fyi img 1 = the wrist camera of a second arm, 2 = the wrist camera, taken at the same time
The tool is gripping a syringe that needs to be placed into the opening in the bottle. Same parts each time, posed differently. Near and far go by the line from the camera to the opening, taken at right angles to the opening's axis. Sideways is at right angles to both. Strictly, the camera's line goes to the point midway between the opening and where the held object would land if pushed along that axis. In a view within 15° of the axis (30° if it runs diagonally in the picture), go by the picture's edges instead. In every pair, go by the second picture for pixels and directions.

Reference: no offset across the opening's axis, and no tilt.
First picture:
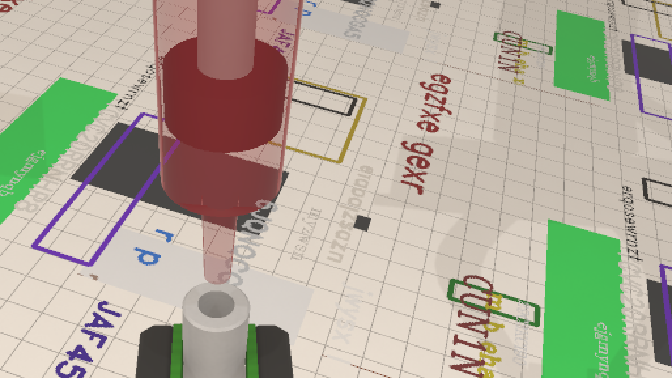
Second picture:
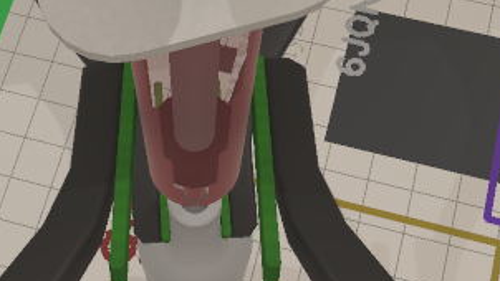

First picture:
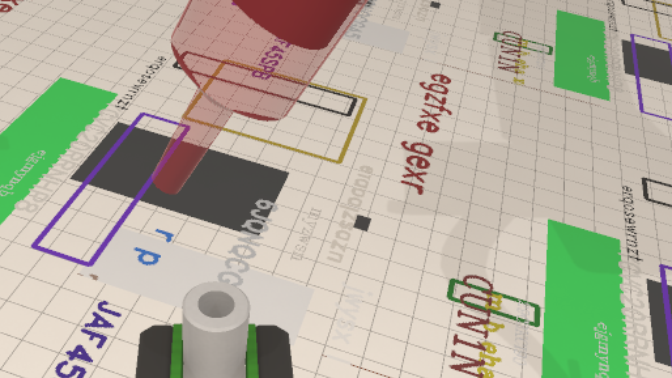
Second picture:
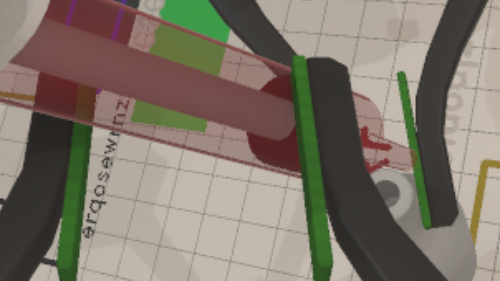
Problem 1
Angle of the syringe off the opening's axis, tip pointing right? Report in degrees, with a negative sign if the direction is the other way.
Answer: +25
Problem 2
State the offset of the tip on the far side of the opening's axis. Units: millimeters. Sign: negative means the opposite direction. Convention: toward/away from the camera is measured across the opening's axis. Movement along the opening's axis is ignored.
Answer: -2.6
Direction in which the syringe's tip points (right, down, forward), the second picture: [0.72, 0.23, 0.65]
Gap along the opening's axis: 20.8 mm

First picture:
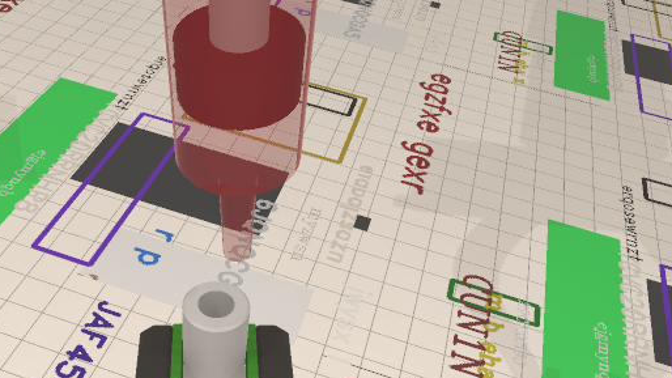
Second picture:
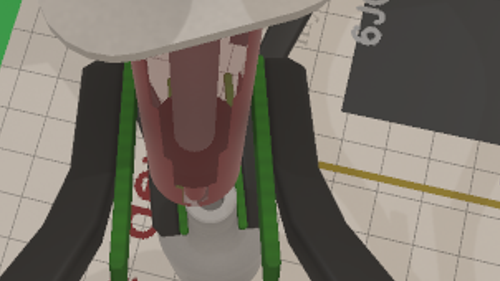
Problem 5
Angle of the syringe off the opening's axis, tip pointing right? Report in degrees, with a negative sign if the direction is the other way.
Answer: -2
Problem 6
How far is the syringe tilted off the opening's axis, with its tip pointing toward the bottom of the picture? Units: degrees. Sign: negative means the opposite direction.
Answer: +4
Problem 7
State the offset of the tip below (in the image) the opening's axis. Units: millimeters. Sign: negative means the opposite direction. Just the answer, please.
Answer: +0.8
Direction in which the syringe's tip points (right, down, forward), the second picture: [-0.01, 0.37, 0.93]
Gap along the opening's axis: 9.8 mm

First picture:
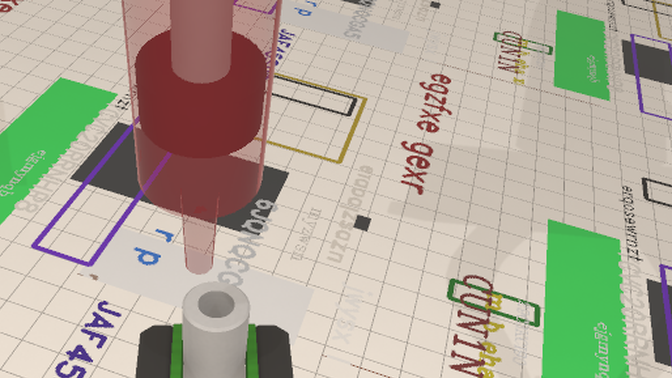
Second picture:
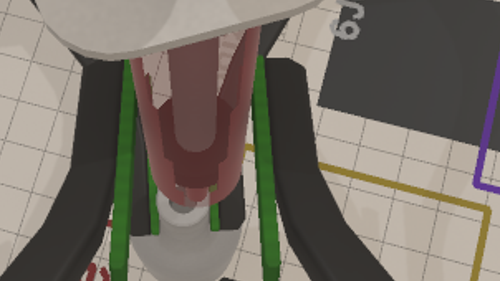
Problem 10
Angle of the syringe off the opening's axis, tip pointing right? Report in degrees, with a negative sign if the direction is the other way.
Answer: +1
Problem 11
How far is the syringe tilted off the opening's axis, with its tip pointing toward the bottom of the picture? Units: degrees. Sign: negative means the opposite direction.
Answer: +6
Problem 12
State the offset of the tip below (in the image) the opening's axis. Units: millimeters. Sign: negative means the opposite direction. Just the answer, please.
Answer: -0.1
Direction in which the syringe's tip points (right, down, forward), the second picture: [0.00, 0.37, 0.93]
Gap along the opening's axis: 7.9 mm

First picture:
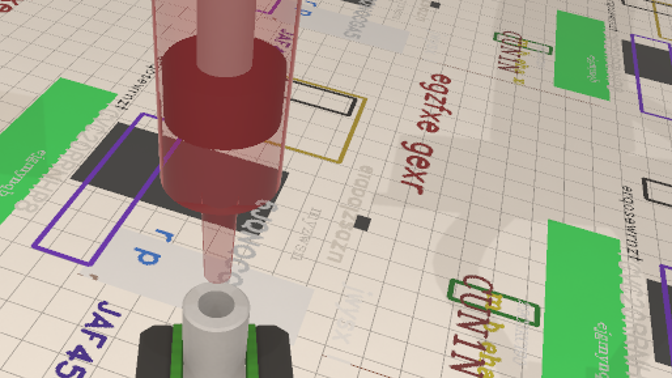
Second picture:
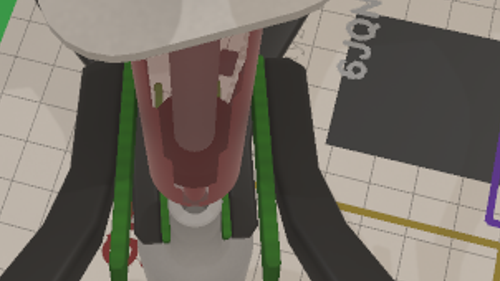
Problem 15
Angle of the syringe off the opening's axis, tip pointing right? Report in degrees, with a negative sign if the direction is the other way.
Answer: 0
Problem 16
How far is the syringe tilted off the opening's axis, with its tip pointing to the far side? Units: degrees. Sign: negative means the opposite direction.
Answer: +1
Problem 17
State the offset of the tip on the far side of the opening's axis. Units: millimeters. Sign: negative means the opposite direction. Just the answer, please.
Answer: 0.0
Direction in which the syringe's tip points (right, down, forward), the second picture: [-0.01, 0.37, 0.93]
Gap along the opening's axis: 6.1 mm

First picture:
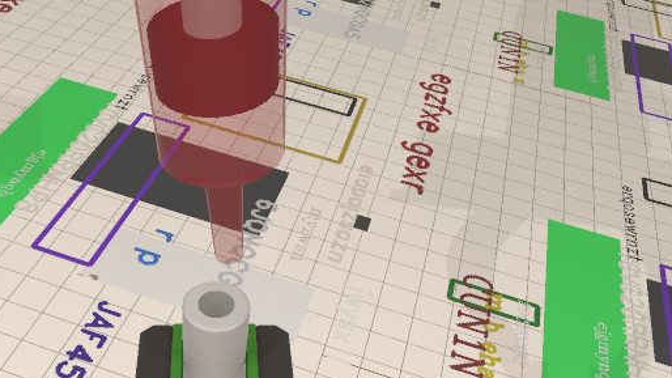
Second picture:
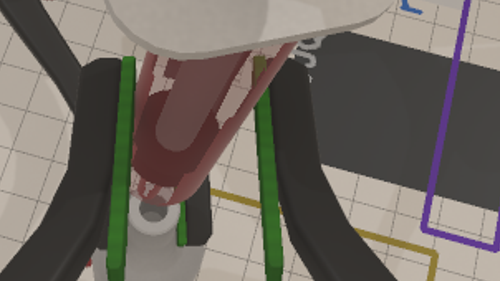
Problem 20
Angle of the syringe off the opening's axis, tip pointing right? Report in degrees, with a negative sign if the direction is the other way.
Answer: -5
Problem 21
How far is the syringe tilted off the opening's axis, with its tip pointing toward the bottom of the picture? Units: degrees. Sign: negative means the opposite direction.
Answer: 0
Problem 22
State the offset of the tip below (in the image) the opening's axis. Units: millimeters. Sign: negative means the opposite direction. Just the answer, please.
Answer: -0.7
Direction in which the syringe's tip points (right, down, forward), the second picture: [-0.19, 0.36, 0.91]
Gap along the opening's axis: 10.5 mm
